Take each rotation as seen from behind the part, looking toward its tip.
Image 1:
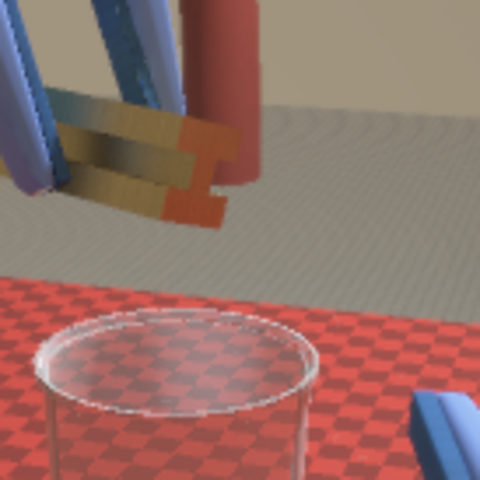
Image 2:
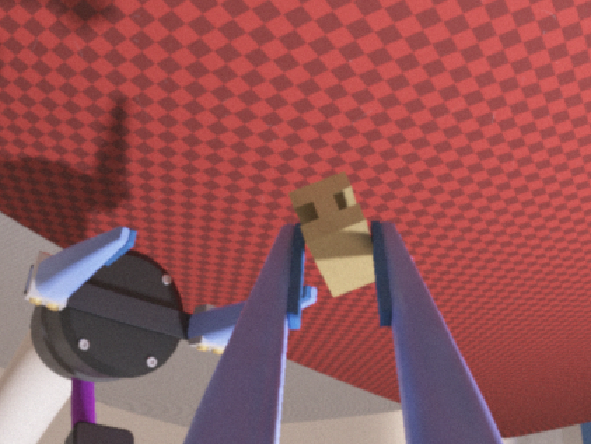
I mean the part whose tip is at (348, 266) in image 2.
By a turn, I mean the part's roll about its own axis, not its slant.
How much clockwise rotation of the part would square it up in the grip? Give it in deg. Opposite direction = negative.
18
